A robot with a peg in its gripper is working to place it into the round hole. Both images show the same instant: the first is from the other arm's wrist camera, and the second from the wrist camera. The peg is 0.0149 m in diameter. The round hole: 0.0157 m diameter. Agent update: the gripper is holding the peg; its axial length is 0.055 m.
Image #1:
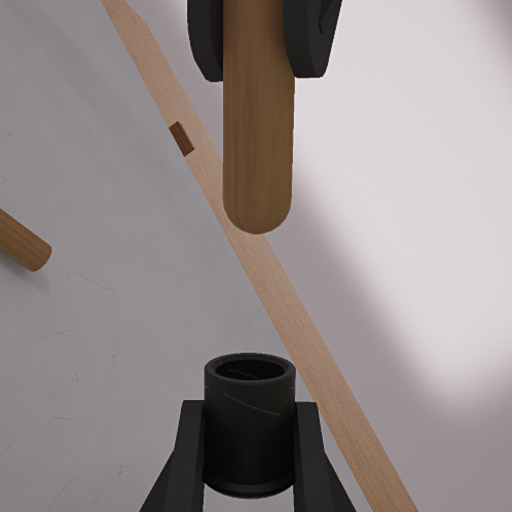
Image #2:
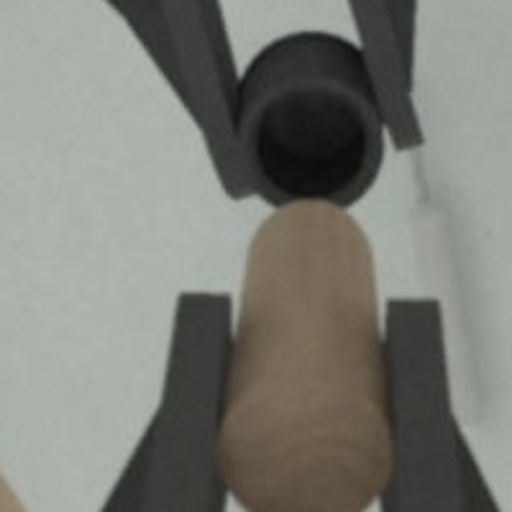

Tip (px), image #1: (256, 233)
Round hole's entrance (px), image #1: (250, 366)
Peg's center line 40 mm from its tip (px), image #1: (259, 36)
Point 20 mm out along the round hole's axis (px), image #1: (250, 279)
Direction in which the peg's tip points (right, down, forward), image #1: [-0.01, 0.97, 0.25]
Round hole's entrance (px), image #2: (310, 147)
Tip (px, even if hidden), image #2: (310, 244)
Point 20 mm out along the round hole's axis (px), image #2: (310, 189)
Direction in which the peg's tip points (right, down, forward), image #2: [0.01, -0.23, 0.97]
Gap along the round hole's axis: 0.029 m
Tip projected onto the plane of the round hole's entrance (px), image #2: (311, 176)
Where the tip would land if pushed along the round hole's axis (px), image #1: (254, 360)
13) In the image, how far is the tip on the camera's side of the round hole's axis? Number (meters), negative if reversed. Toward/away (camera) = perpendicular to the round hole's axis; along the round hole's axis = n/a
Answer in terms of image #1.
-0.004
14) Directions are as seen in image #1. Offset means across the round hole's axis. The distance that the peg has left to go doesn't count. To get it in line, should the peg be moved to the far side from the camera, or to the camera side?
To the camera side, 4 mm.
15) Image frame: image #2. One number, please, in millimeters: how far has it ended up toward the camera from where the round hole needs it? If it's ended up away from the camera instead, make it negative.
-4 mm
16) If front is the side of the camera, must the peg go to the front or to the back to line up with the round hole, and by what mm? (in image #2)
To the front, 4 mm.
